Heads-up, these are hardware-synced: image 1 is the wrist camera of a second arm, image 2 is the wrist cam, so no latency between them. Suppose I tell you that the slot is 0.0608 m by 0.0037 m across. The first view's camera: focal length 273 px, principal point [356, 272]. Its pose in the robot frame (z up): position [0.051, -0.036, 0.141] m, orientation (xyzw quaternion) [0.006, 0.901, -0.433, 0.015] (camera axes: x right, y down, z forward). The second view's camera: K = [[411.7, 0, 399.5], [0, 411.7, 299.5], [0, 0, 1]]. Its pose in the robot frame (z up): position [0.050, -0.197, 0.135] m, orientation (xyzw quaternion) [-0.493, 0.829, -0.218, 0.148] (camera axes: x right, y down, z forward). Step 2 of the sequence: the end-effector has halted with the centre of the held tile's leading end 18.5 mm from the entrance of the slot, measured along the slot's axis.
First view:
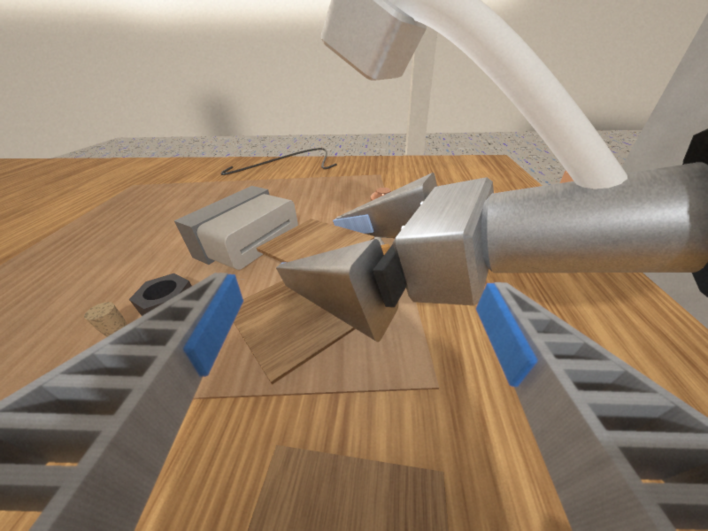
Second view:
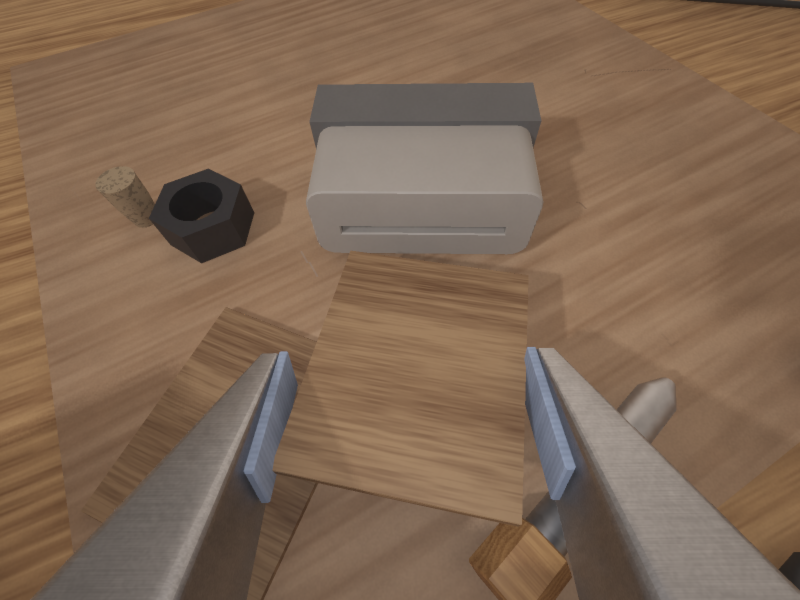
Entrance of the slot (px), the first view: [267, 235]
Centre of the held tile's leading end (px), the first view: [285, 233]
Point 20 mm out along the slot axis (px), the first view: [284, 240]
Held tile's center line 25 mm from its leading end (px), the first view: [304, 240]
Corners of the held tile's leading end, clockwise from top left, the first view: [255, 247], [310, 218], [311, 221], [257, 251]
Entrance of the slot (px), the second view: [422, 230]
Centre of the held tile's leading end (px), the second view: [436, 265]
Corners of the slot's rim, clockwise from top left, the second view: [340, 226], [506, 228], [504, 234], [342, 233]
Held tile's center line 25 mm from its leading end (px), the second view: [424, 326]
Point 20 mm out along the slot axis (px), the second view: [422, 275]
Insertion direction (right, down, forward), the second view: [0.03, -0.86, 0.51]
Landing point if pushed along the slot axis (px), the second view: [436, 223]
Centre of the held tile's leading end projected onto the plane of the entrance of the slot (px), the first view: [270, 228]
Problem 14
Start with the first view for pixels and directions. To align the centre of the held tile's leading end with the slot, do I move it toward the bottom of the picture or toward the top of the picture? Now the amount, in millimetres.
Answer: 6.2 mm down
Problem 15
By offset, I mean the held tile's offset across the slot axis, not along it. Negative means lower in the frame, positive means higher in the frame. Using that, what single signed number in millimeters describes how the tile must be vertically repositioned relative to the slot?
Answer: -6.2 mm
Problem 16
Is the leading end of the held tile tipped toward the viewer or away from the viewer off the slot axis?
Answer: Away
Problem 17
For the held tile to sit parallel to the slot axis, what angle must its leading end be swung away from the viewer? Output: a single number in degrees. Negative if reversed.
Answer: -11
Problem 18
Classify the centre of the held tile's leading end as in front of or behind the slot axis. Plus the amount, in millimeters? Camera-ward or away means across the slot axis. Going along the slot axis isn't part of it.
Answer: 1.0 mm behind
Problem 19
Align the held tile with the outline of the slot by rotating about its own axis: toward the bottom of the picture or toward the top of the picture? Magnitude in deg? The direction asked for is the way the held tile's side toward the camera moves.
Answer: 0°
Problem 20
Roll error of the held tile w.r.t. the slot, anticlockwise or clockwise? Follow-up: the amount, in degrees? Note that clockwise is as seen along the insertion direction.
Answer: 0°
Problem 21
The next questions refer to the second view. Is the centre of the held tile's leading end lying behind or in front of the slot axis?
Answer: In front
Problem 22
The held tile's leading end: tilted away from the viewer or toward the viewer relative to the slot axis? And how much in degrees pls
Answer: 6° away
